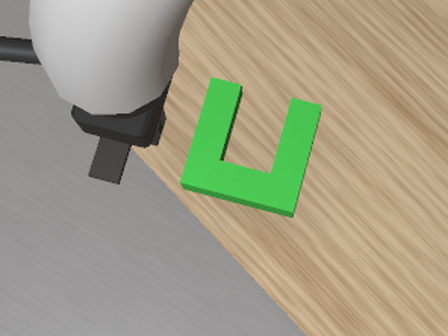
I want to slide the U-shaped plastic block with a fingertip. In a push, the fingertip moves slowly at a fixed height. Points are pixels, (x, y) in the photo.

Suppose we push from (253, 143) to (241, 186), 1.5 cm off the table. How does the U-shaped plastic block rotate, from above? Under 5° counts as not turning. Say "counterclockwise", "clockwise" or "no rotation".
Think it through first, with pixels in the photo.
In the photo, it goes mostly down.
The center of mass is at (250, 154).
The push's line passes through the center of mass.
Pushing down, through the center of mass, slides it with almost no turn.
Answer: no rotation
